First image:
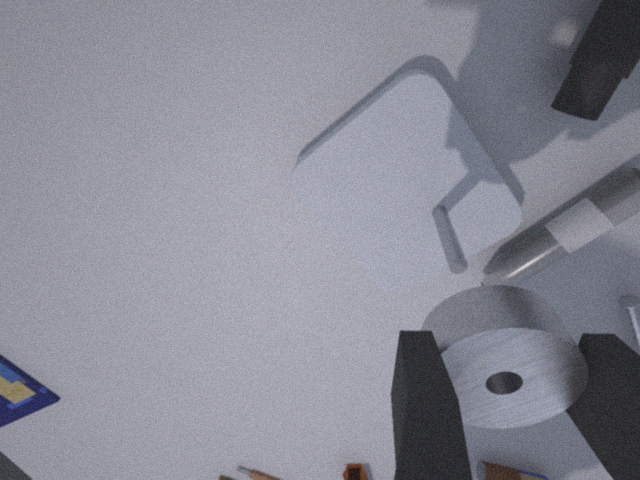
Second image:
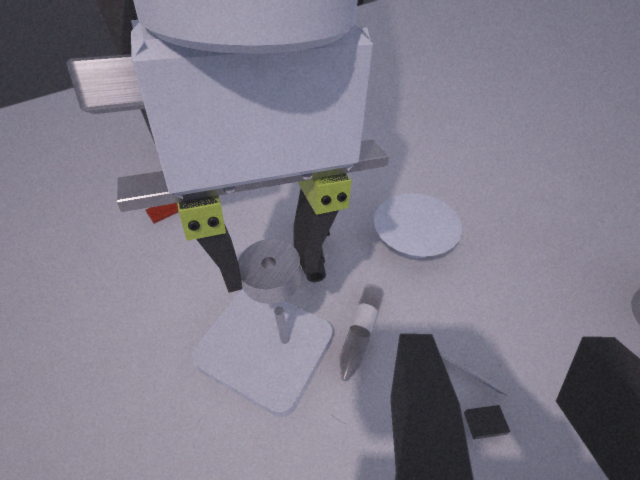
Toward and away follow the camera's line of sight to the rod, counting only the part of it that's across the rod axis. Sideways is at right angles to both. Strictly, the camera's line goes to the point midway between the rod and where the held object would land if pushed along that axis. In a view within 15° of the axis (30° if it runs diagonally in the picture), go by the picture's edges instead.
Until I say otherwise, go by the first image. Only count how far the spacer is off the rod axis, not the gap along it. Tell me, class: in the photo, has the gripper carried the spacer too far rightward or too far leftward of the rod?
It has carried it too far rightward.
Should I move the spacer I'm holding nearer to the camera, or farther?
I should move it farther.
